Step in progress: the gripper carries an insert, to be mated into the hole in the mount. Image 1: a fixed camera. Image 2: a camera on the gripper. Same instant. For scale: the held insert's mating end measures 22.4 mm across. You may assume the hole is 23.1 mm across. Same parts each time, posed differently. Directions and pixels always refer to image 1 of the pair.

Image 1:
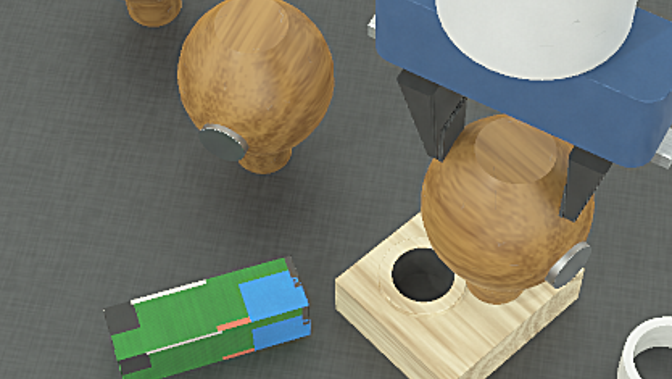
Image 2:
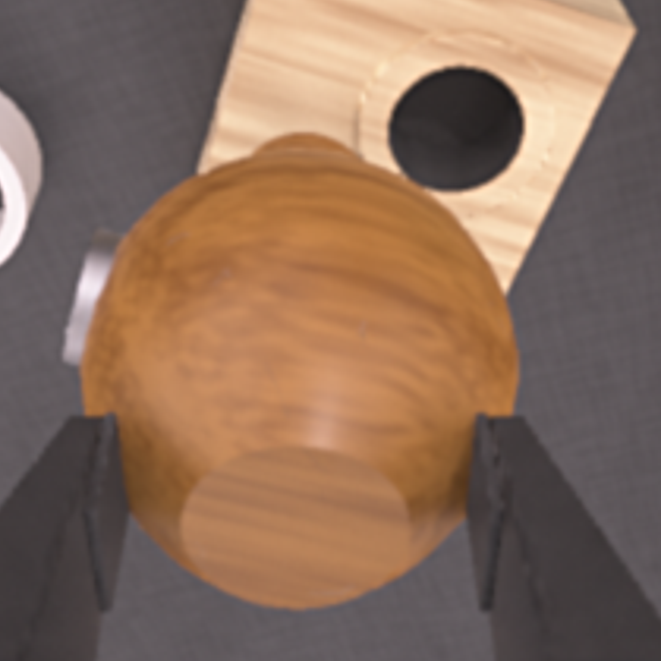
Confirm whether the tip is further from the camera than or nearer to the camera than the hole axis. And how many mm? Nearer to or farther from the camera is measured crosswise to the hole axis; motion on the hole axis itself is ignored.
Nearer, 2.7 mm
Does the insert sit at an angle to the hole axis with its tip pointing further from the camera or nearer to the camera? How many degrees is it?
Nearer, 1°
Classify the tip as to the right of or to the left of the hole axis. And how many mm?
Right, 26.2 mm
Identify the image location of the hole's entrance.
(423, 274)
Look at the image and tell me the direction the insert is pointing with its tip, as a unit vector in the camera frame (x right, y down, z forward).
[-0.06, 0.53, 0.85]
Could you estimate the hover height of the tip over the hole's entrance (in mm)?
6.6 mm

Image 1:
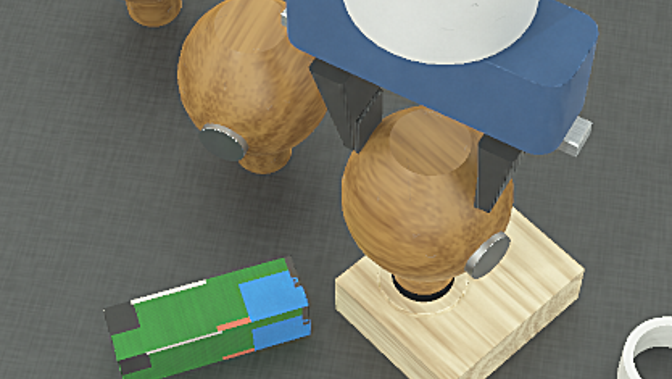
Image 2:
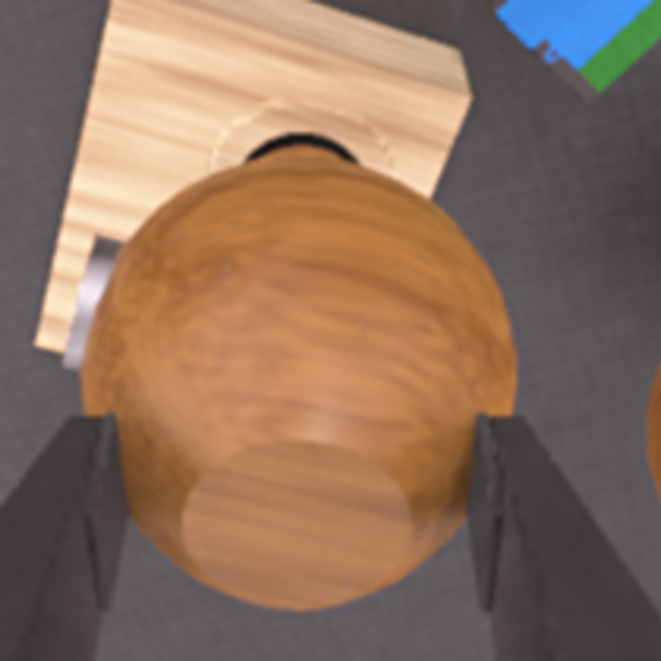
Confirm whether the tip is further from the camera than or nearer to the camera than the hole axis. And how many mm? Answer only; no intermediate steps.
0.0 mm
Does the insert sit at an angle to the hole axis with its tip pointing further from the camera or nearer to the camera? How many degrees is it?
0°
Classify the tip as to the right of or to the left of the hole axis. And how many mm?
0.0 mm
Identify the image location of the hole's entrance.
(423, 274)
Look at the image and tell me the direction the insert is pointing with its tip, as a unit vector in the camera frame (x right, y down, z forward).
[-0.05, 0.52, 0.85]
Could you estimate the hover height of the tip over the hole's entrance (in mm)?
3.9 mm
